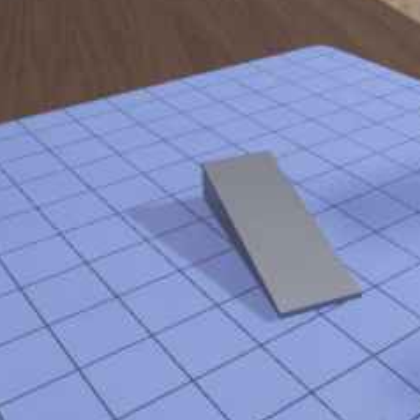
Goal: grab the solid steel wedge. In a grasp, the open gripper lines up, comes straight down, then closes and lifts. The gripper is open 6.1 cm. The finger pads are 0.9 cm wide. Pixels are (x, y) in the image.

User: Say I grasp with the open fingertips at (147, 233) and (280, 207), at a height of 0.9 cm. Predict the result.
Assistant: A finger hits the solid steel wedge on the way in.
